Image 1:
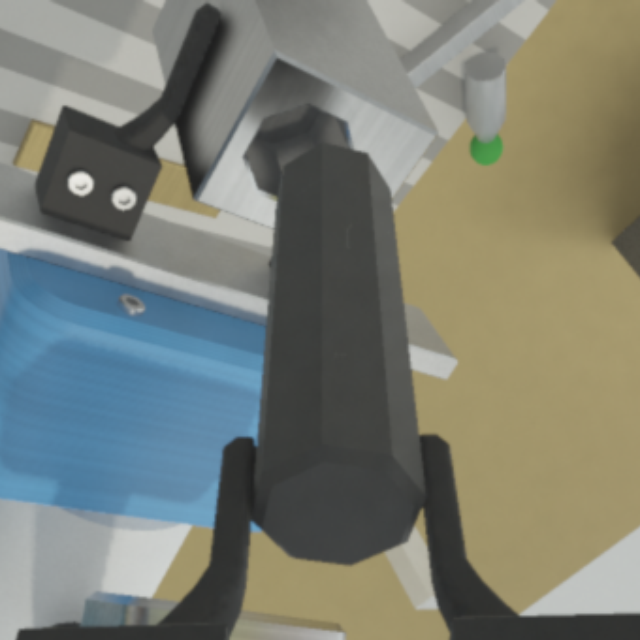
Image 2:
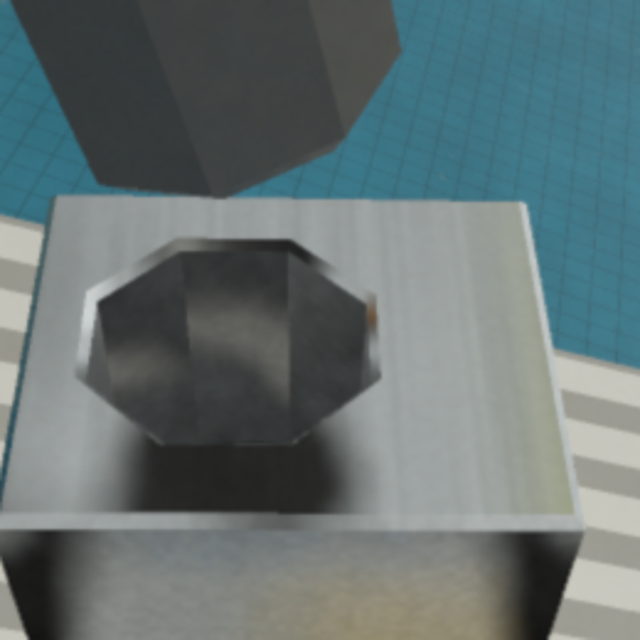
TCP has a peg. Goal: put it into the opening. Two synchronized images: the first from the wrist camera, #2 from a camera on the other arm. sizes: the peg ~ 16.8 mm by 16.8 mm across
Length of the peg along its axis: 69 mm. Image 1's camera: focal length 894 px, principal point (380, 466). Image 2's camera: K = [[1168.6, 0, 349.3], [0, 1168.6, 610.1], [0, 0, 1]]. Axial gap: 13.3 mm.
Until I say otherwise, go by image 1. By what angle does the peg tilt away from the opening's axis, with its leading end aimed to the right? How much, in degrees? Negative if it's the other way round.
10

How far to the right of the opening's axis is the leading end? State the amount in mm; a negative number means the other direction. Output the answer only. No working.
2.7

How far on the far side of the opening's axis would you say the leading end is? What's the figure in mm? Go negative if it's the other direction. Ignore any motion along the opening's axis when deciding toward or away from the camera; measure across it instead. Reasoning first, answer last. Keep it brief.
Image 1: leading end at (332, 194), opening at (300, 158)
Image 2: leading end at (238, 106), opening at (230, 334)
Let g be the gap along the axis, d the offset away from image 1's camera, and s the offset to the right in image 1
s ≈ 2.7 mm
In image 1 it looks 6.7 mm out along the axis: 0.58 g + 0.82 d - 0.01 s = 6.7
In image 2 it looks 11.7 mm out along the axis: 0.74 g - 0.47 d + 0.48 s = 11.7
Solving: g = 13.3 mm, d = -1.2 mm
Final answer: -1.2

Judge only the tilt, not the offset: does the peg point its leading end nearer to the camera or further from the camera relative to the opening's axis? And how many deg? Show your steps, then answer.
Leading end at (332, 194)
50 mm back along its center line: (336, 399)
If it were straight, that would be at (427, 435)
The difference has a component of 54.6 px nearer to the camera
At about 5.15 px/mm, that's 54.6 / 5.15 = 10.6 mm
Its back end leans asin(10.6 / 50) = 12° that way, so its leading end points further from the camera
Final answer: 12° further
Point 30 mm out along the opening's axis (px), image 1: (344, 275)
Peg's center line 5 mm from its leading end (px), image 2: (207, 16)
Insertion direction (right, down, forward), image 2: [-0.04, 0.57, 0.82]
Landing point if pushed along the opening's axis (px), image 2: (246, 303)
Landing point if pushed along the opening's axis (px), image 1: (313, 146)

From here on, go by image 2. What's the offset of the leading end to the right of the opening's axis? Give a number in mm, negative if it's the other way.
1.1

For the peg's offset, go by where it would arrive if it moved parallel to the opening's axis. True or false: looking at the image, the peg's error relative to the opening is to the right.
True
